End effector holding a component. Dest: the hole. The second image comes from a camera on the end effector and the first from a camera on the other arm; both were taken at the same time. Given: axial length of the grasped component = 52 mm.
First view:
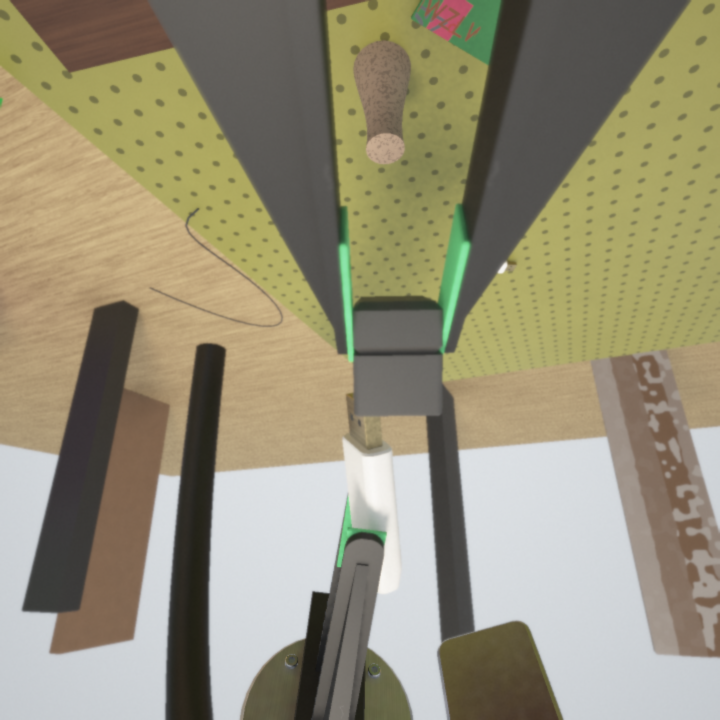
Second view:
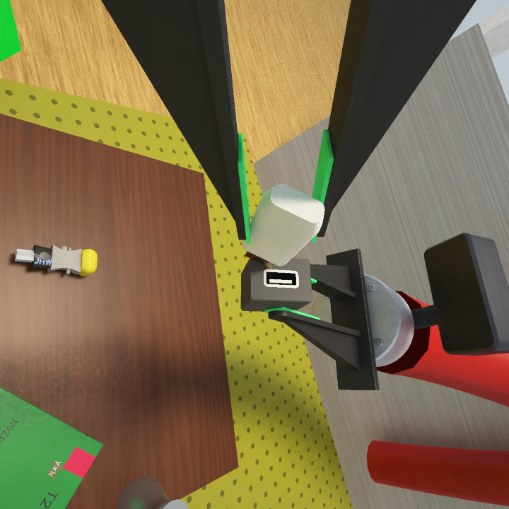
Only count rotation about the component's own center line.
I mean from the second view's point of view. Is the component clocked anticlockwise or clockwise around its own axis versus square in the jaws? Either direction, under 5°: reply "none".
clockwise

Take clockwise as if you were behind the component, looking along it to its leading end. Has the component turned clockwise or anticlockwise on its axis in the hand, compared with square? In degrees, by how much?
25° clockwise
